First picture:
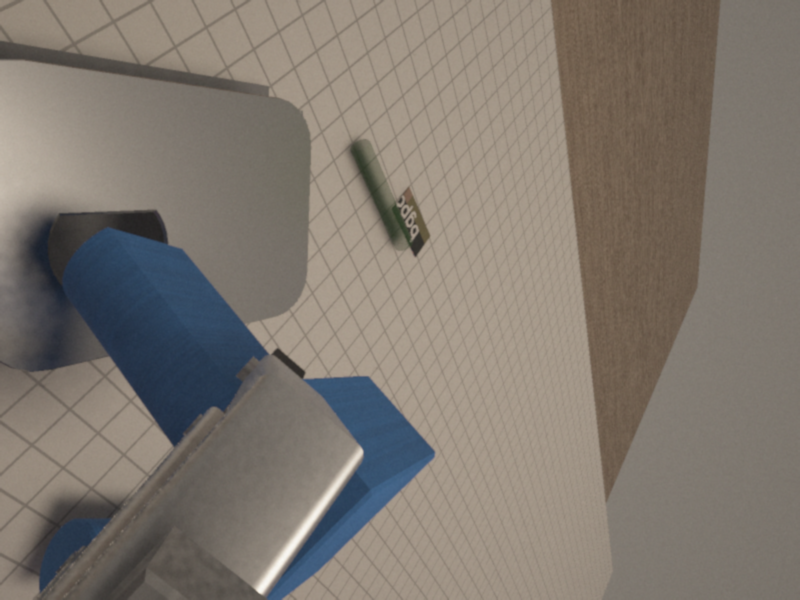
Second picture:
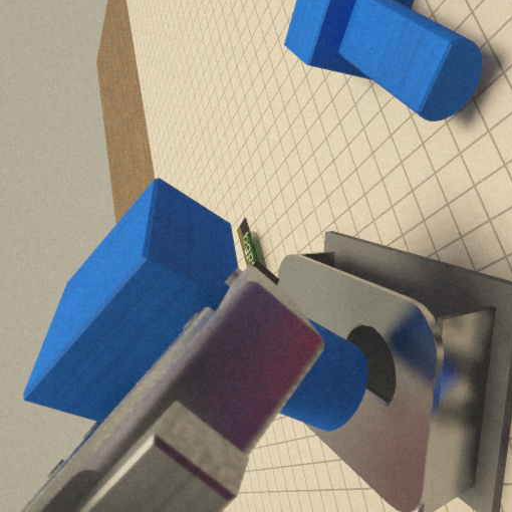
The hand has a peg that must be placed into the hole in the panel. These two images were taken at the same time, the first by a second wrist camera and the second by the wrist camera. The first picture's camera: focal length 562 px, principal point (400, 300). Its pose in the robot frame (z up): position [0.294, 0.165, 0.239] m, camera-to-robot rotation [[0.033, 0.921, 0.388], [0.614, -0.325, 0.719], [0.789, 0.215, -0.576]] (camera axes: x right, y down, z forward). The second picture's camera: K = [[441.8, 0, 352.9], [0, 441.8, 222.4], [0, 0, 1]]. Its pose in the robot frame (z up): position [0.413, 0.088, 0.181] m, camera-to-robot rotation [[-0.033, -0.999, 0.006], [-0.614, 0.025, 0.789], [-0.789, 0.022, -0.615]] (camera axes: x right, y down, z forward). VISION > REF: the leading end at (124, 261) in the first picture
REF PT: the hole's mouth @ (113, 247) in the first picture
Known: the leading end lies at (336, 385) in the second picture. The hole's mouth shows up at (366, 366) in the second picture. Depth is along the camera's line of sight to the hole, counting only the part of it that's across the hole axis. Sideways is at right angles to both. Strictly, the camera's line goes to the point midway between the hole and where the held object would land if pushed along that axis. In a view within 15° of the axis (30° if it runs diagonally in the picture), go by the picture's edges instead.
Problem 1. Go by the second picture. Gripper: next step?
Swing the peg's back end 29.0° down in the image and 15.9° farther from the camera, pivoting on its leading end. Twist it 23.9° counterclockwise, as seen from its back end. Shift the peg 4 mm up in the image and 6 mm farther from the camera. Then guide it straight in.
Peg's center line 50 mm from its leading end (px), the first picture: (219, 383)
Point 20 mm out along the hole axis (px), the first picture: (144, 257)
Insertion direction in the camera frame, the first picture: [-0.79, -0.21, 0.58]
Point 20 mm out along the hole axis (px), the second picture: (331, 377)
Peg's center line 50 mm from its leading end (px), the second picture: (240, 340)
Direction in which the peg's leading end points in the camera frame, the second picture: [0.66, 0.52, 0.54]
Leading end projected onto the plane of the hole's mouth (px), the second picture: (377, 373)
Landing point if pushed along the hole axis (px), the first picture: (89, 249)
